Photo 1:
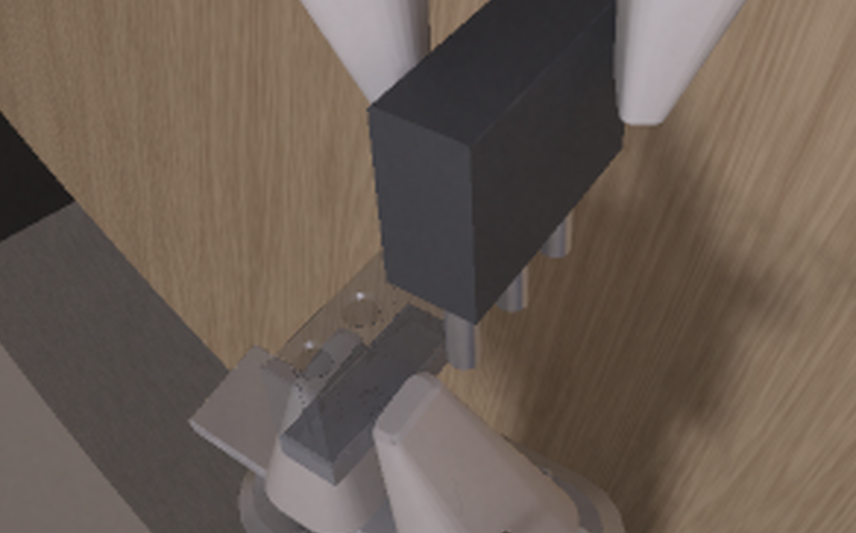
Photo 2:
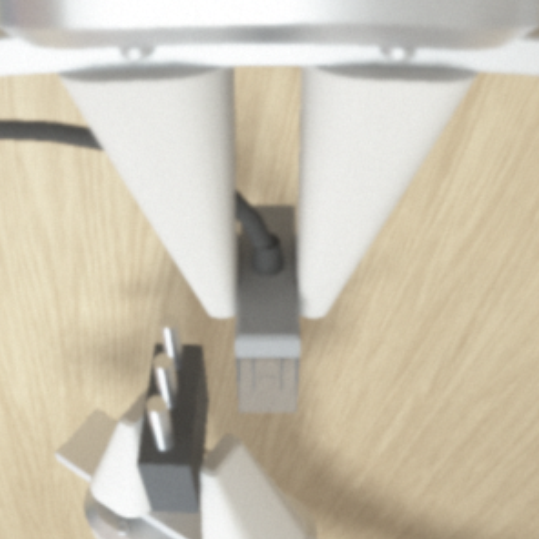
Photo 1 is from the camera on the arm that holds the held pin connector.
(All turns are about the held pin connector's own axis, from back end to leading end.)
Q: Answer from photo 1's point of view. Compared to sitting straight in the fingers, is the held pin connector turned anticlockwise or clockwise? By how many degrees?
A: 31° clockwise

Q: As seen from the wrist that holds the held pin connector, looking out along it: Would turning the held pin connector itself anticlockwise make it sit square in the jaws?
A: yes

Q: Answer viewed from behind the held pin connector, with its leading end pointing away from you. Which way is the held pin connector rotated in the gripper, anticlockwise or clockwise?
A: clockwise

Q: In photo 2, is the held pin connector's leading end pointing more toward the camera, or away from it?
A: toward

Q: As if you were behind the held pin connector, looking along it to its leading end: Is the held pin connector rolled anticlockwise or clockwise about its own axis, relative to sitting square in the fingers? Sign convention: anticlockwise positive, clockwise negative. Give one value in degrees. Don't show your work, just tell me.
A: -31
